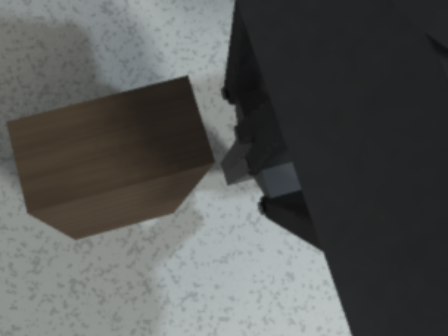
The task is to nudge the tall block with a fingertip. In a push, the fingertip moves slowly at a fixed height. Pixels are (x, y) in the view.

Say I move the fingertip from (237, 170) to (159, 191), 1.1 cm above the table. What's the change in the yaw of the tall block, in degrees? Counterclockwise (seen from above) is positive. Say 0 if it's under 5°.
0
